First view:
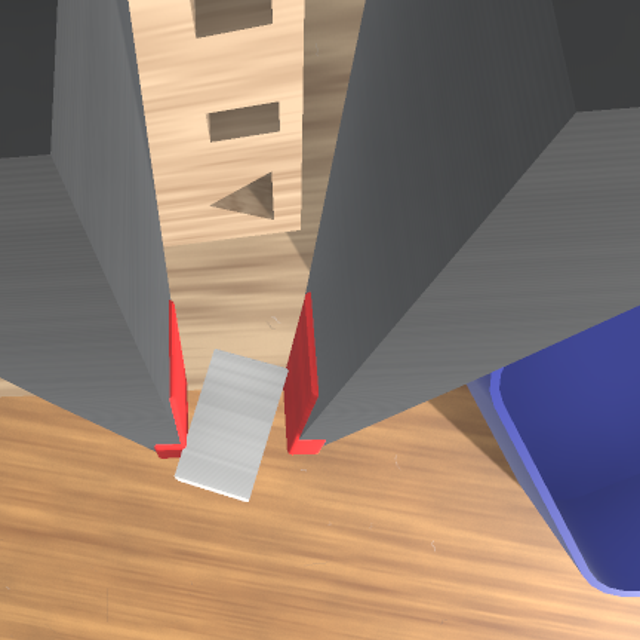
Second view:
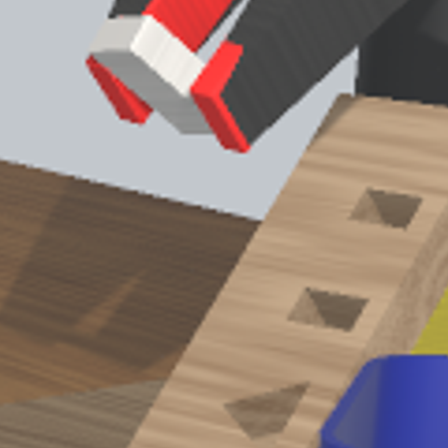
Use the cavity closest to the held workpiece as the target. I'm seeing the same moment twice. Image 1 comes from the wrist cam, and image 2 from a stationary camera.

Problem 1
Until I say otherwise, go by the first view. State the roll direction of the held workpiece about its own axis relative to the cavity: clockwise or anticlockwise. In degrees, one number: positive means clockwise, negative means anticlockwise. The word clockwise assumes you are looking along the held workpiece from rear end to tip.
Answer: +6.2
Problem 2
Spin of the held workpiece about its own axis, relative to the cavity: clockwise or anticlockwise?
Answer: Clockwise
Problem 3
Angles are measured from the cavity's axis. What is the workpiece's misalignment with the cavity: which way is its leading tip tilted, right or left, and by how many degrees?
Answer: Right, 19.1 degrees
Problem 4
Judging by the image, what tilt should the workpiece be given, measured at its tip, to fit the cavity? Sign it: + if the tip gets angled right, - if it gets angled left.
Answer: -19.1°
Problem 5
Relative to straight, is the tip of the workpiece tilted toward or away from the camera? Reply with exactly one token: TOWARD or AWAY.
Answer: TOWARD
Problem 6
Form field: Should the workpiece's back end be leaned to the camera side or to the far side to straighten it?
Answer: The back end should be leaned 7.7° to the camera side.
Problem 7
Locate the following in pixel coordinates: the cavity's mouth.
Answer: (243, 122)
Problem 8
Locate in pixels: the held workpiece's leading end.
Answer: (251, 363)
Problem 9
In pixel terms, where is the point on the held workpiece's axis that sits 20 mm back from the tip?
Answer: (225, 445)
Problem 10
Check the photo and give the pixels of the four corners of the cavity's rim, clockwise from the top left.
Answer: (205, 113), (279, 101), (279, 131), (210, 142)
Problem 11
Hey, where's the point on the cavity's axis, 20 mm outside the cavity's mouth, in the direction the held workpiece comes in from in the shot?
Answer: (246, 187)
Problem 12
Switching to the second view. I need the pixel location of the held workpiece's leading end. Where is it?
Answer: (215, 118)
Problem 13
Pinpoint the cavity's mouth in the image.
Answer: (327, 310)
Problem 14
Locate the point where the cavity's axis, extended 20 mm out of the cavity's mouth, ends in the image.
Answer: (297, 256)
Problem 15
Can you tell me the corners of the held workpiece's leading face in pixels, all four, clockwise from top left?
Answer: (202, 102), (247, 101), (228, 134), (183, 135)
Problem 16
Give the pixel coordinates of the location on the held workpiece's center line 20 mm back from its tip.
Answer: (152, 63)
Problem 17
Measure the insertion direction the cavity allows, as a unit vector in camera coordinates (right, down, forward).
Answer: [0.39, 0.50, 0.78]
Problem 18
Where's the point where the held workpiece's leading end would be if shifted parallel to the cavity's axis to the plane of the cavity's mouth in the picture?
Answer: (323, 311)
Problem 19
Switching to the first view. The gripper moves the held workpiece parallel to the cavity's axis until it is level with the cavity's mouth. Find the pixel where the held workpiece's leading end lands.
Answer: (240, 124)
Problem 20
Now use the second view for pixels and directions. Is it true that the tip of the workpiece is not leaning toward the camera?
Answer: No
